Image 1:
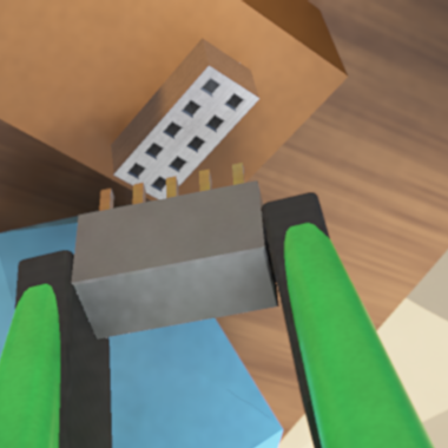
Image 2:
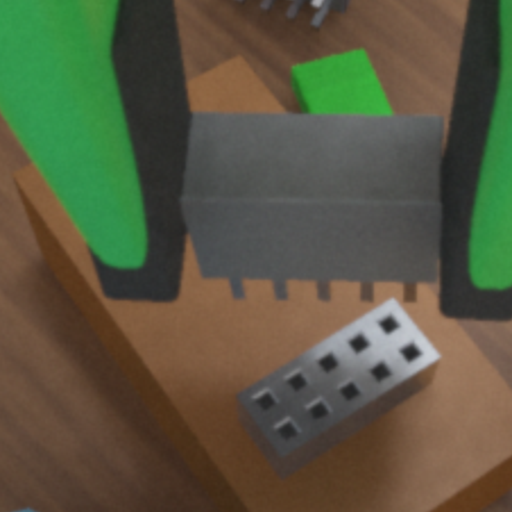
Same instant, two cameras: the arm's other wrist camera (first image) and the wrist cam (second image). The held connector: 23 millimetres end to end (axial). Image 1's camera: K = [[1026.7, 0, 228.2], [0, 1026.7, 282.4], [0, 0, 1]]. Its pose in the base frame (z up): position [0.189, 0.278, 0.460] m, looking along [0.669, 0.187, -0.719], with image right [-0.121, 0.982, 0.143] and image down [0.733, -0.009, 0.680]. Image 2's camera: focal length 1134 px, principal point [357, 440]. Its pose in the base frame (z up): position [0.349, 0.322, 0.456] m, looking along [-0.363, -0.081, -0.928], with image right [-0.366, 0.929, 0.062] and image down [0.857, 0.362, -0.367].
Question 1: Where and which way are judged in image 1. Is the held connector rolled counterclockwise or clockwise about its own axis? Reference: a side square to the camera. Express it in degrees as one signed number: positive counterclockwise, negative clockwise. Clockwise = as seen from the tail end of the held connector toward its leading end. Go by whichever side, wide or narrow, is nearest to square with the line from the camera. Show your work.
Across its leading end, its midline runs from [107, 207] to [246, 180]
Square to the camera, that would run from [104, 193] to [247, 193]
So it's rolled about 14° counterclockwise
=> 14

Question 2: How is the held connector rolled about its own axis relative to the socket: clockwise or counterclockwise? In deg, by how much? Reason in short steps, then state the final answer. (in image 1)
Across its leading end, its midline runs from [107, 207] to [246, 180]
Matched to the socket, that would run from [133, 237] to [221, 147]
So it's rolled about 38° clockwise
=> clockwise, 38°

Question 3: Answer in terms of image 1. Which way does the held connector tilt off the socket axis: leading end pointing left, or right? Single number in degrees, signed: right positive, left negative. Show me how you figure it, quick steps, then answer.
Leading end at [176, 193]
20 mm back along its center line: [176, 281]
If it were straight, that would be at [191, 282]
The difference has a component of 14.4 px left
At about 7.23 px/mm, that's 14.4 / 7.23 = 2.0 mm
Its tail end leans asin(2.0 / 20) = 6° that way, so its leading end points right
=> 6

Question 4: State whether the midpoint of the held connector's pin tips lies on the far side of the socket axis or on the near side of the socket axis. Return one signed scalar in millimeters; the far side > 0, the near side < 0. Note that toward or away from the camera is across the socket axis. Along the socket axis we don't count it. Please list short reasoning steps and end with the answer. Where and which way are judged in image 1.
Image 1: leading end at [176, 193], socket at [185, 137]
Image 2: leading end at [326, 277], socket at [339, 375]
Let g be the gap along the axis, d the offset away from image 1's camera, and s the offset to the right in image 1
s ≈ -3.0 mm
In image 1 it looks 8.1 mm out along the axis: 0.58 g + 0.81 d + 0.01 s = 8.1
In image 2 it looks 11.5 mm out along the axis: 0.42 g - 0.91 d - 0.04 s = 11.5
Solving: g = 19.1 mm, d = -3.7 mm
=> -3.7

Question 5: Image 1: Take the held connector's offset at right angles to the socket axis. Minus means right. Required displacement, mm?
-3.0 mm

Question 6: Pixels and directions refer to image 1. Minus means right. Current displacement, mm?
3.0 mm
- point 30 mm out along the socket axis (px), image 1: [208, 254]
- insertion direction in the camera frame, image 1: [-0.14, -0.68, 0.72]
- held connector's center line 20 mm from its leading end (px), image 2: [315, 173]
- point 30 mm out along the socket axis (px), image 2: [352, 260]
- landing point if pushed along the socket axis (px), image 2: [321, 347]
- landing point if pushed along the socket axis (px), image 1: [164, 122]

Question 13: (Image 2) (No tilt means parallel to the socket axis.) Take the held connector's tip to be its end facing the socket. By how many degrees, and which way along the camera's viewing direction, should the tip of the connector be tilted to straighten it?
2° away from the camera
